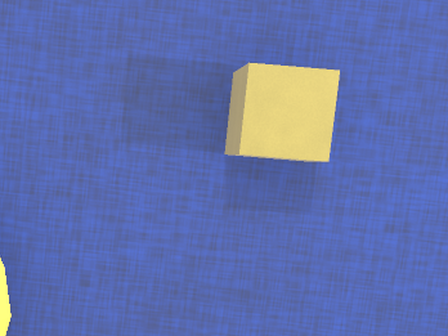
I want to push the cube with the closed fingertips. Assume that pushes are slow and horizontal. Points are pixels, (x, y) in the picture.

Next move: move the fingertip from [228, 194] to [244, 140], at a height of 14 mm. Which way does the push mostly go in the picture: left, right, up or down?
up

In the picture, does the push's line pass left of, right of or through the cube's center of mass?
Left of it

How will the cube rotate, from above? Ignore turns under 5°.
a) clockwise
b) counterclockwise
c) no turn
a
